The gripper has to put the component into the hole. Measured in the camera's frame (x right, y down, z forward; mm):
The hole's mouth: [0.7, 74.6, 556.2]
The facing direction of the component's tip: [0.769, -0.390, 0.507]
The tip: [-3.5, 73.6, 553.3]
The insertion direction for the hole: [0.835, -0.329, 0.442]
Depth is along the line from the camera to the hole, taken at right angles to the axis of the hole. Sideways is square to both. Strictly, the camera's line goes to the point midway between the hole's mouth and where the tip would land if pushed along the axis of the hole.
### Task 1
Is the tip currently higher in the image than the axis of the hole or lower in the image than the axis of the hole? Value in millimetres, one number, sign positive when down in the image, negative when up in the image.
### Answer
-2.3
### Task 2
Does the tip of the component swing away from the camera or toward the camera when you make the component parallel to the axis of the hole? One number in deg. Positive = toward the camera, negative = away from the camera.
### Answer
3.7
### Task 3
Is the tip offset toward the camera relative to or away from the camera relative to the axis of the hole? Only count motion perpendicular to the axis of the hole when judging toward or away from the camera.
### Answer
Toward
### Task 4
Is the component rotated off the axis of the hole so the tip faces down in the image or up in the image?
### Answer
Up
